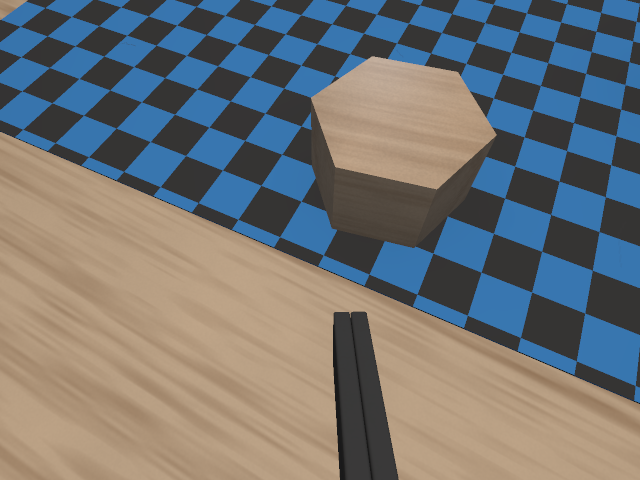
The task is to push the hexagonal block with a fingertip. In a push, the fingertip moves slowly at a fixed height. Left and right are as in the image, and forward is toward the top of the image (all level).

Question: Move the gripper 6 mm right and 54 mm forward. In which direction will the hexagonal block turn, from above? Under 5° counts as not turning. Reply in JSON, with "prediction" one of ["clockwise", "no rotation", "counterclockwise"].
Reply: {"prediction": "clockwise"}

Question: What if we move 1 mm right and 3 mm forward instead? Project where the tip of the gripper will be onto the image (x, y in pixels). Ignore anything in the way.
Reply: (350, 326)
